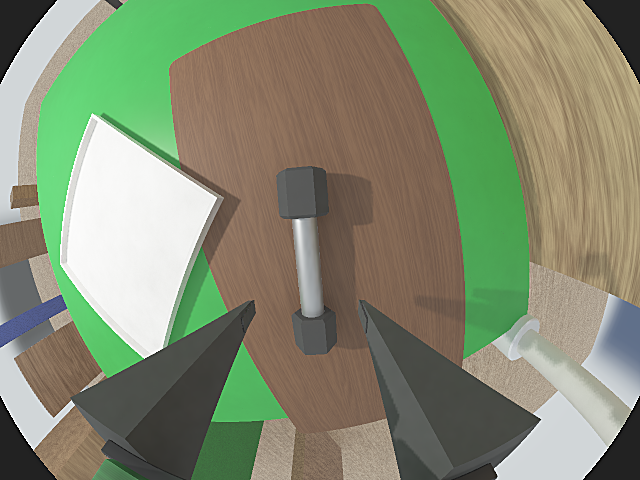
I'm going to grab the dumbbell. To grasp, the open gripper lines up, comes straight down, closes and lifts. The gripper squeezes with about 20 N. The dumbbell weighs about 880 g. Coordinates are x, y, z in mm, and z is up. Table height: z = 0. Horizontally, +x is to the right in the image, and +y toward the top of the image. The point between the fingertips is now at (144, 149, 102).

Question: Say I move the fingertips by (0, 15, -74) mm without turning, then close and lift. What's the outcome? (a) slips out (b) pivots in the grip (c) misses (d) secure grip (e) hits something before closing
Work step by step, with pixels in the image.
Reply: Open fingertips: (275, 257) and (346, 256)
Their height above the table: 27 mm
Way in: clear.
The fingers overlap it by 5 mm from their tips.
They meet a corner or a slope.
That's too steep for friction to hold.
Answer: a
